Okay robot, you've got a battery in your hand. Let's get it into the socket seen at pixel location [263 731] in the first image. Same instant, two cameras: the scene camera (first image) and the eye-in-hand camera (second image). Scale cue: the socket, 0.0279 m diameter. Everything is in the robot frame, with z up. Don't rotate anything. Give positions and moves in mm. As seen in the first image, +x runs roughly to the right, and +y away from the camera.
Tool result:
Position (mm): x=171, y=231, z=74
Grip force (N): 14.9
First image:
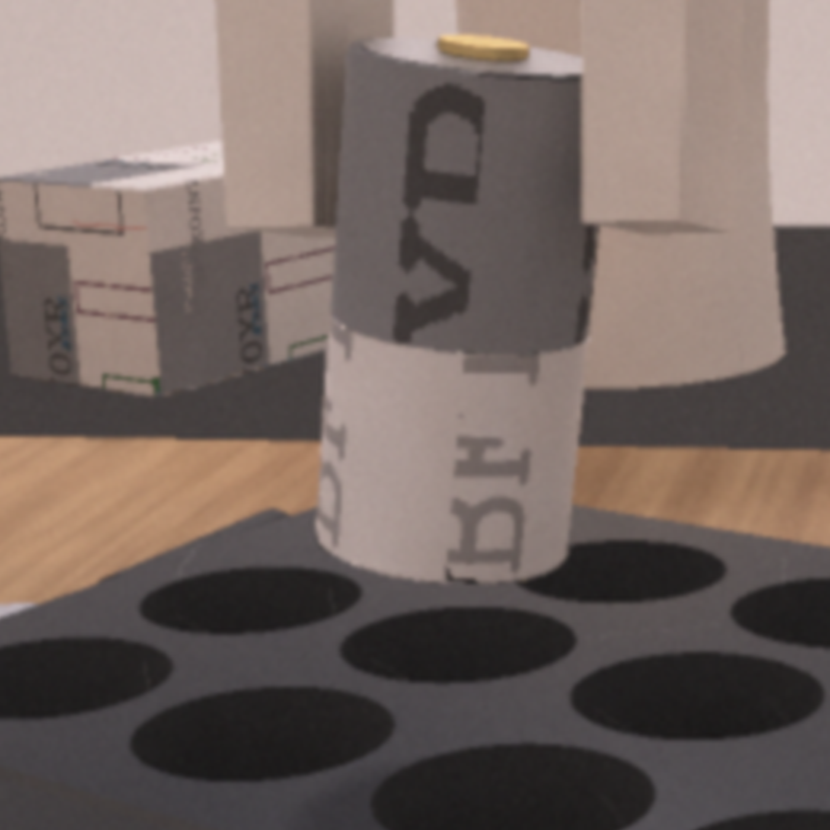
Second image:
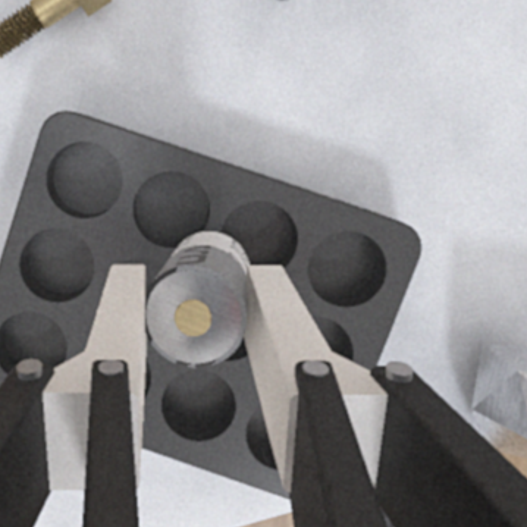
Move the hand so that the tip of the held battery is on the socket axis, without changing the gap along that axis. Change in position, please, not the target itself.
x=-20, y=1, z=0

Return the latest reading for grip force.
14.9 N
